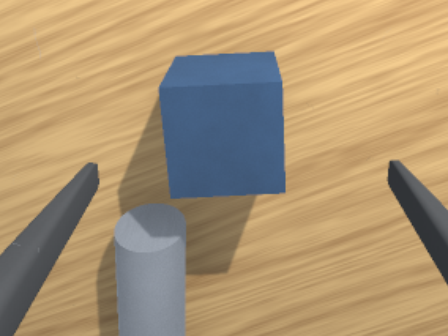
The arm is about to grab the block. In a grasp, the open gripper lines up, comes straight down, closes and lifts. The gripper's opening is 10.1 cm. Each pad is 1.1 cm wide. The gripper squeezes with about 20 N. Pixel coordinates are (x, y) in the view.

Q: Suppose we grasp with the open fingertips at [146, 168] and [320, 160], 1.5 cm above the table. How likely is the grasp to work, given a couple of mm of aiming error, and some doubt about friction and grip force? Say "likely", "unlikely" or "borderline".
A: borderline
